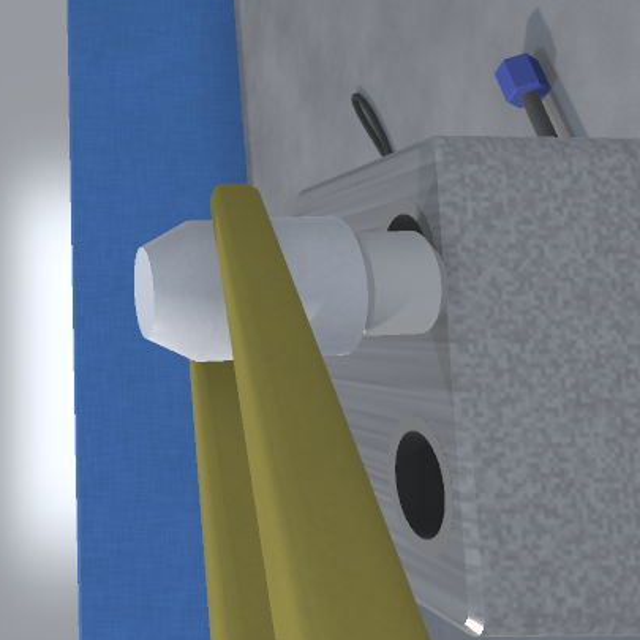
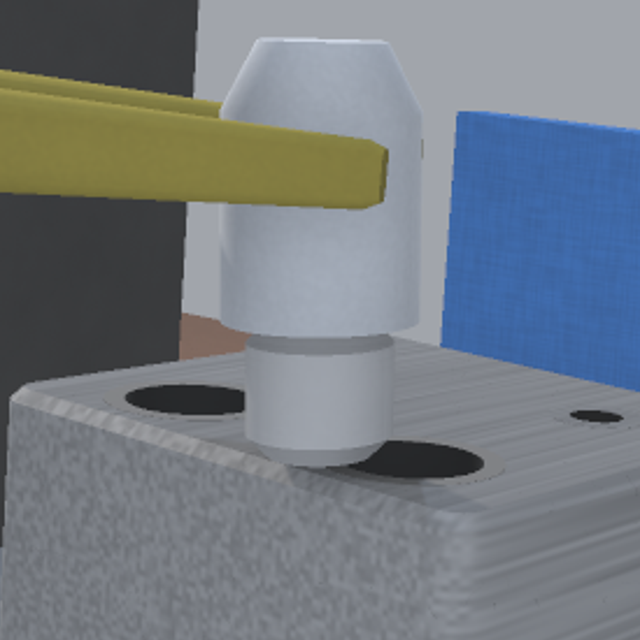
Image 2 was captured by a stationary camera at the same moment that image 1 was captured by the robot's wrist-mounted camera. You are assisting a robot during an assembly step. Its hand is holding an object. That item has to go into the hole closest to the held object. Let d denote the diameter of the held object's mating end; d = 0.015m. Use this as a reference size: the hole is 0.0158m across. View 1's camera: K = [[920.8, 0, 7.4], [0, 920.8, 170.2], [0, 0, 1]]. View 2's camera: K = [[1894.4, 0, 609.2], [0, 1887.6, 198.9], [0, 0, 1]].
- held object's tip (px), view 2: (319, 454)
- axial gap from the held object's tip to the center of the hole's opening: 1.5 mm
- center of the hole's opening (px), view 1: (404, 263)
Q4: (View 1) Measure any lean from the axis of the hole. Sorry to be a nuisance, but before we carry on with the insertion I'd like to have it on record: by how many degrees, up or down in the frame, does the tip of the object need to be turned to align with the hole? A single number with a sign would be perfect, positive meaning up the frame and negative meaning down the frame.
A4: -2.6°
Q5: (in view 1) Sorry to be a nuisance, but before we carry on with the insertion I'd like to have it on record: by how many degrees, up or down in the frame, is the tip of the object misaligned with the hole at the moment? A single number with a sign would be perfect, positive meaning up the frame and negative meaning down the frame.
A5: +2.6°
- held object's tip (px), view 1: (428, 281)
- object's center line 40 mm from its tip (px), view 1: (160, 291)
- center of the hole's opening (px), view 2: (410, 459)
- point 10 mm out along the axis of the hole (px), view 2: (416, 367)
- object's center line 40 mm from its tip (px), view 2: (322, 65)
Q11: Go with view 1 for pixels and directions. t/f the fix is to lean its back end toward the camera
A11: false
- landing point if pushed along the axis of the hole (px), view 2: (318, 468)
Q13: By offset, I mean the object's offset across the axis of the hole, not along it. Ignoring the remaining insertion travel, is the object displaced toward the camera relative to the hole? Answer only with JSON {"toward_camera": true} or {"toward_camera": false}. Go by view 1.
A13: {"toward_camera": true}
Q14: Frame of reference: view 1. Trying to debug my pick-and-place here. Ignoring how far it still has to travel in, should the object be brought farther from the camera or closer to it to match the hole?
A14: Farther
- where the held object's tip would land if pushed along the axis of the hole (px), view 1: (438, 281)
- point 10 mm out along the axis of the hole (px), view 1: (342, 262)
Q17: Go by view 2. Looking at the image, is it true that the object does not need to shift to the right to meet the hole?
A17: No
